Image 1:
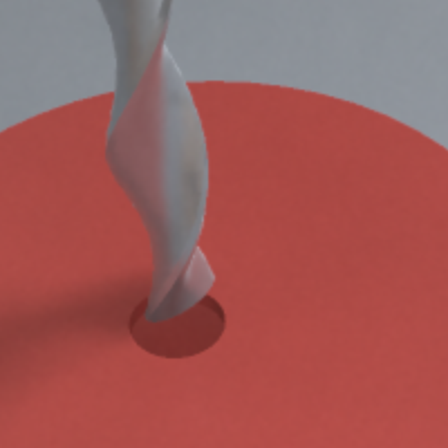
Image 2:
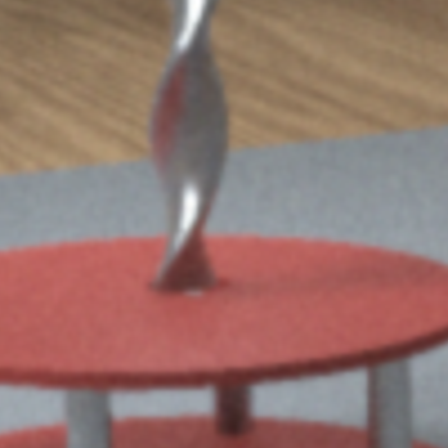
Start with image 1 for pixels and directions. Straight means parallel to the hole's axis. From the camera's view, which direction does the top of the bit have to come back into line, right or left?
Right
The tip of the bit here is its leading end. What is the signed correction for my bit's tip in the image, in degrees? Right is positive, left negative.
-3°
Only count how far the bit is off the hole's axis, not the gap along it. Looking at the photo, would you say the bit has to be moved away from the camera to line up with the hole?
No
